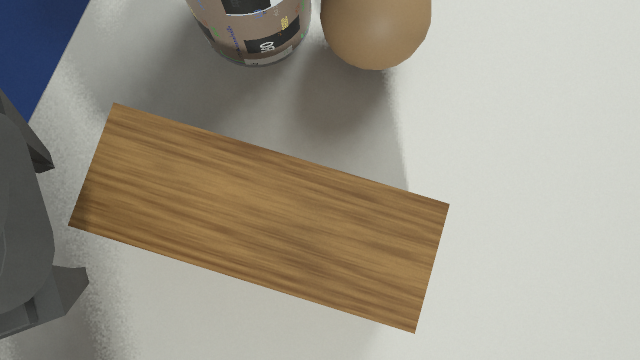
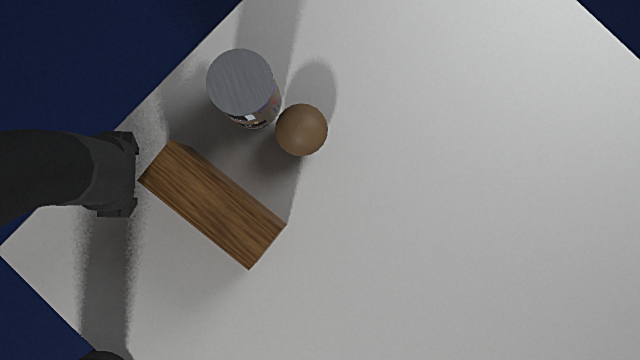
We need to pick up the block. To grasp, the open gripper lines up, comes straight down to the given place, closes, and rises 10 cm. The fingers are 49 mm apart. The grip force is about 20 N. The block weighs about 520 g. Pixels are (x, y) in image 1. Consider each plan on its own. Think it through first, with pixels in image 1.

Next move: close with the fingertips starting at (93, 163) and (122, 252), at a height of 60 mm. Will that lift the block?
Way in: clear.
The fingers overlap it by 27 mm from their tips.
They meet a corner or a slope.
That's too steep for friction to hold.
Answer: No

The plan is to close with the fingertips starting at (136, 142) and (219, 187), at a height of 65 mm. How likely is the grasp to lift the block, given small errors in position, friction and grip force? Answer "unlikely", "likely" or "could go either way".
Way in: a finger hits the block at (216, 176).
Answer: unlikely
